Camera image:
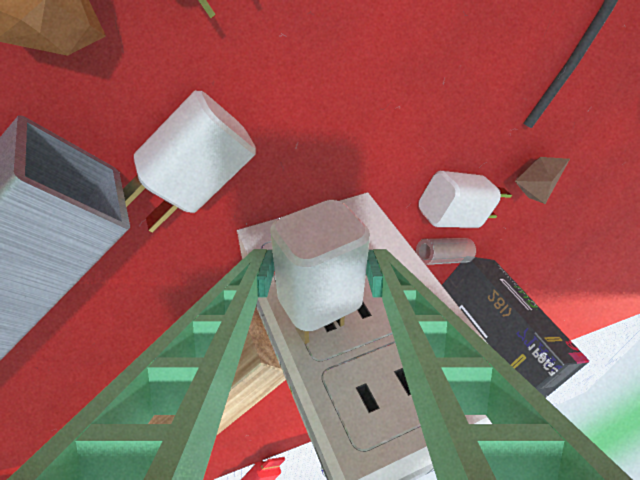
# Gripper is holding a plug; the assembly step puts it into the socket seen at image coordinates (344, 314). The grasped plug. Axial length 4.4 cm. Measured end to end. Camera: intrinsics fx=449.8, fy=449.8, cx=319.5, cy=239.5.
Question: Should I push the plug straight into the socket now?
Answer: Not yet. Roll the plug 6° clockwise, as seen from its rear end. Shift the plug 8 mm right and 6 mm to the far side. Then slide it straight in.
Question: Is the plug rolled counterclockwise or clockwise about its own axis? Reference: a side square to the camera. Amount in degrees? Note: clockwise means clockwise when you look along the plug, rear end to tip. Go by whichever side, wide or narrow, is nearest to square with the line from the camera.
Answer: counterclockwise, 30°
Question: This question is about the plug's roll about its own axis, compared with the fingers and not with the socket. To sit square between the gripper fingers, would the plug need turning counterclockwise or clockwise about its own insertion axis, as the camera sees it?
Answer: Clockwise
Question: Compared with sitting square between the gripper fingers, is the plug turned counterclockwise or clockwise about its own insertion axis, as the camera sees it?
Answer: Counterclockwise
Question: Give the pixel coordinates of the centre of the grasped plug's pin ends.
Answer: (319, 327)
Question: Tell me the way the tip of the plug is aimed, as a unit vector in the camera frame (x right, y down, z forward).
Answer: [0.00, 0.70, 0.71]
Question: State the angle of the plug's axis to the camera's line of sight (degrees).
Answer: 33°
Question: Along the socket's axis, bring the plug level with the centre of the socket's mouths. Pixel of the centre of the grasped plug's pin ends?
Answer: (319, 329)
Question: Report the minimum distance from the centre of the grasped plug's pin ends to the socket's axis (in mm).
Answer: 10 mm
